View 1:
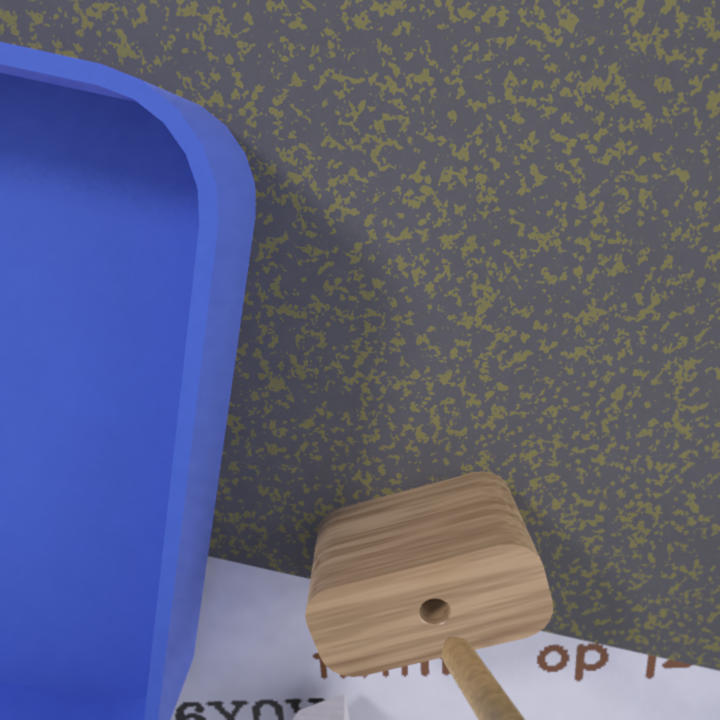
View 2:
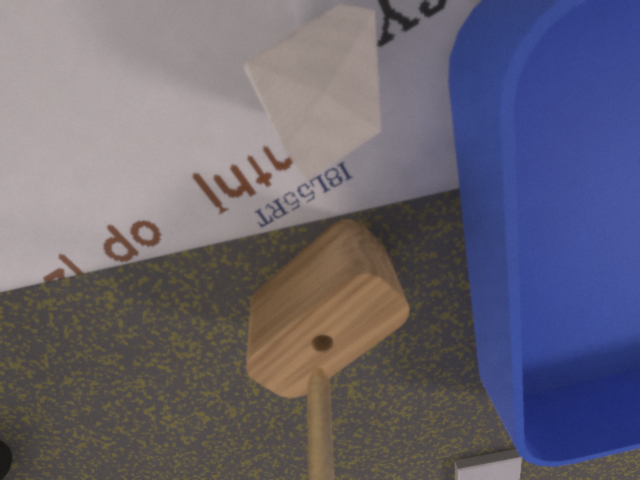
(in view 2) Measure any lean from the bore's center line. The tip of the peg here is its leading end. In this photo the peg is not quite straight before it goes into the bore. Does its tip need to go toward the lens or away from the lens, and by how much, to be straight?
Away from the lens, 19°
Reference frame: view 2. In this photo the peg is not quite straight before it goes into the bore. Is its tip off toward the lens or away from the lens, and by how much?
Toward the lens, 19°
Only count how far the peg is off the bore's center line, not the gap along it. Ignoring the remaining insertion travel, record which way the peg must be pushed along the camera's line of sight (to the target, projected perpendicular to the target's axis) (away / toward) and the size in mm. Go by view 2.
Toward, 0.8 mm
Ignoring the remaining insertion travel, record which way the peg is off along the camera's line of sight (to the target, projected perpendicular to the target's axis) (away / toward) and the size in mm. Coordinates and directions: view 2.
Away, 0.8 mm
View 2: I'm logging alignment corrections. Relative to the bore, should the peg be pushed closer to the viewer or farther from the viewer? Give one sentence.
It should be pushed closer to the viewer.
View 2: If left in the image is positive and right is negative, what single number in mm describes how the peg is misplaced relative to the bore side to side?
+1.7 mm
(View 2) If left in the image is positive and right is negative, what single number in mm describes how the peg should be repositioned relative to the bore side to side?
-1.7 mm
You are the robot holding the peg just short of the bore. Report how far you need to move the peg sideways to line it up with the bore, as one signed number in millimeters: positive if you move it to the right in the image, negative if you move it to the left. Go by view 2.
+1.7 mm
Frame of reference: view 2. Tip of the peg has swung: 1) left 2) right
2
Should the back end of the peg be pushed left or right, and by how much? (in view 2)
Right, 5°
